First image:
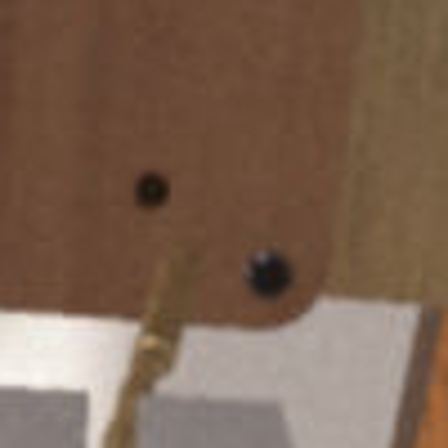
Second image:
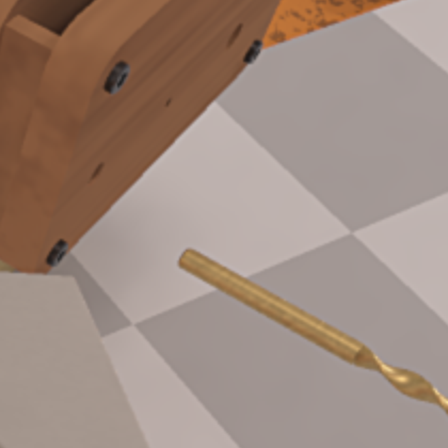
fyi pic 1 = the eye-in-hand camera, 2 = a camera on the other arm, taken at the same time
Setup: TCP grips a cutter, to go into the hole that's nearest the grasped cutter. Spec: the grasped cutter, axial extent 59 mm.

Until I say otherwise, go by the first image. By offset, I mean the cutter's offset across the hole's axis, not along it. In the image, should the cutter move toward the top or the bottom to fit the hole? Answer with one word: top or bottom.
top

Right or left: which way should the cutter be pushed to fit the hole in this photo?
It should be pushed to the left.

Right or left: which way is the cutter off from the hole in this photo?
It's off to the right.

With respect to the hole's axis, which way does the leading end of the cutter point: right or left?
Right

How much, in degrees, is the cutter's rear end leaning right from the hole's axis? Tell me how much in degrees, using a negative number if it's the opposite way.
-5.5

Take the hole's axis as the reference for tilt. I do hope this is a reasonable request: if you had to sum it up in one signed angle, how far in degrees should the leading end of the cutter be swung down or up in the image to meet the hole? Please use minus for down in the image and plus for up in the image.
-4.0°

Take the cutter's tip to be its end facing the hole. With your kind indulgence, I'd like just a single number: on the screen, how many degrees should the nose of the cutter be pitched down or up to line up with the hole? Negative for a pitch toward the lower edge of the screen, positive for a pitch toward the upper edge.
-4.0°

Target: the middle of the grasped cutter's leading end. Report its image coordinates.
(183, 261)

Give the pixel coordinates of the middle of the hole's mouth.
(152, 192)

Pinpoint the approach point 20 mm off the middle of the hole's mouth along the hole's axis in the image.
(152, 232)

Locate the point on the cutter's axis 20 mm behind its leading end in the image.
(161, 332)

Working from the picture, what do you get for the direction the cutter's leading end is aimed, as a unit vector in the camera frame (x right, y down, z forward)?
[0.20, -0.38, 0.90]

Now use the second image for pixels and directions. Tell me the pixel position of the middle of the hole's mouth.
(96, 174)

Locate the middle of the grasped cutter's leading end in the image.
(183, 256)

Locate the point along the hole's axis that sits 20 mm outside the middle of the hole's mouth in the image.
(219, 243)

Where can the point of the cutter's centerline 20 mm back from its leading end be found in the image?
(313, 329)

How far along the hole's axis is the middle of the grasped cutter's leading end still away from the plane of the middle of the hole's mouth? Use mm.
16.9 mm

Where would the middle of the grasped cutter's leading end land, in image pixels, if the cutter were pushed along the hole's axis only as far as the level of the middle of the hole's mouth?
(81, 197)

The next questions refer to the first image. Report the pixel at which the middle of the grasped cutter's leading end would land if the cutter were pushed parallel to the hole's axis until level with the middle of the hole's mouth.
(180, 225)
